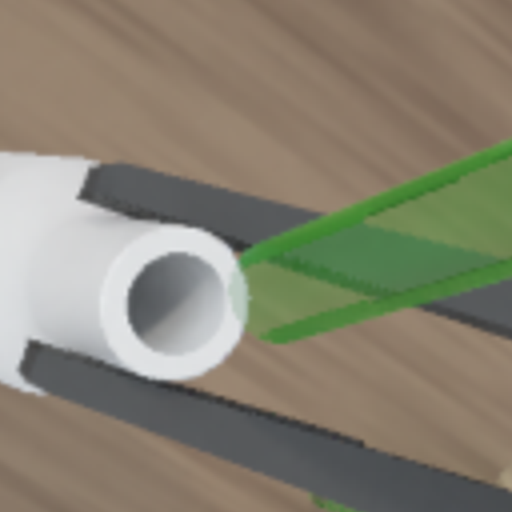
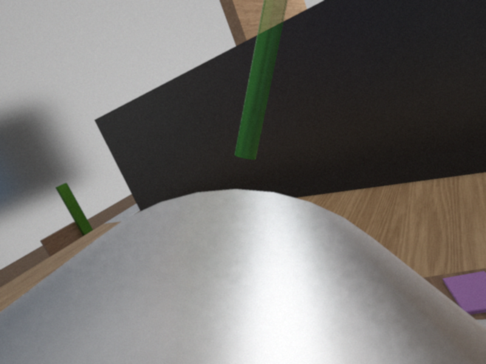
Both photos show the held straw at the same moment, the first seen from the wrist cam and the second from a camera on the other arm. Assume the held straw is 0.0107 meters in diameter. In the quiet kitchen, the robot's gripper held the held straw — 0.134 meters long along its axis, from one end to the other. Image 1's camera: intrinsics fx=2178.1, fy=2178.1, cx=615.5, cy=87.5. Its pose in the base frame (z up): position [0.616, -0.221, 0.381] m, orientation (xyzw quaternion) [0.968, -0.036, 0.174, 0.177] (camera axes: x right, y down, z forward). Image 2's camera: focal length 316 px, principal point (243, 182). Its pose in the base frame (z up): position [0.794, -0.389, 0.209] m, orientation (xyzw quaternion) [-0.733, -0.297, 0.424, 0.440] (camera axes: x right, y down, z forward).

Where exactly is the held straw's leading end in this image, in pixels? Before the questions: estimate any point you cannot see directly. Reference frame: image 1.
(278, 291)
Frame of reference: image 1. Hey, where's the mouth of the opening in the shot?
(177, 303)
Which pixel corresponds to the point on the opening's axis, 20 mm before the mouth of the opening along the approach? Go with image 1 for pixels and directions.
(240, 319)
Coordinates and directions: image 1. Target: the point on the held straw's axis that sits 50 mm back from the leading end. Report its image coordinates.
(492, 216)
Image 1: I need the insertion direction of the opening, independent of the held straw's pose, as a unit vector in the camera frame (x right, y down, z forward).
[-0.50, 0.01, 0.87]
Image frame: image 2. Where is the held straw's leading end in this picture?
(245, 157)
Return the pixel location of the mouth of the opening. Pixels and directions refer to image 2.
(237, 199)
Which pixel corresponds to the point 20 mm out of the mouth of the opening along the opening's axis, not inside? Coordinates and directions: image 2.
(237, 162)
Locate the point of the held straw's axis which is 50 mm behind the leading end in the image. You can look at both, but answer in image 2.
(265, 53)
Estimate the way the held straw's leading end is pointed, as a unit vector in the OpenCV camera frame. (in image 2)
[-0.19, 0.96, 0.20]
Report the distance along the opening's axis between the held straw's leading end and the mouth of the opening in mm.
23 mm
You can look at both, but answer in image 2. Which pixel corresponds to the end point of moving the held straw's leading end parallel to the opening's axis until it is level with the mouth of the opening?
(244, 200)
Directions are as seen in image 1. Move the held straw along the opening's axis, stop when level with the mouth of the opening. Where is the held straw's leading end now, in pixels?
(202, 276)
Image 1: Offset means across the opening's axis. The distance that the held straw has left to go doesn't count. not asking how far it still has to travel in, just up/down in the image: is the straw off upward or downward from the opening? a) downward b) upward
b
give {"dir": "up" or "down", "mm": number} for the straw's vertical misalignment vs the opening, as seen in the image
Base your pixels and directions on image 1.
{"dir": "up", "mm": 4}
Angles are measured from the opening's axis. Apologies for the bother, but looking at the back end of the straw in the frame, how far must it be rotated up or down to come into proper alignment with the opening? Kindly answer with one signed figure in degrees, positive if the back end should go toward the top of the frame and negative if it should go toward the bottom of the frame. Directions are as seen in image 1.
-11.1°
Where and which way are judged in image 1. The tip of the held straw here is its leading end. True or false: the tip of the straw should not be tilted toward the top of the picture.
False
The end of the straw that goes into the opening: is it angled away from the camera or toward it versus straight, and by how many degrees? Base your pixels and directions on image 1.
Away from the camera, 3.1°
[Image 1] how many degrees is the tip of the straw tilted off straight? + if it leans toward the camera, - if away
-3.1°
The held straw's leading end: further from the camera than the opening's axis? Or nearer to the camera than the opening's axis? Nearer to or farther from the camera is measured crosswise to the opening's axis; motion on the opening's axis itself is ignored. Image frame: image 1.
Further
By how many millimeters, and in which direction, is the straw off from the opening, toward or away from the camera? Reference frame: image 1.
2 mm away from the camera
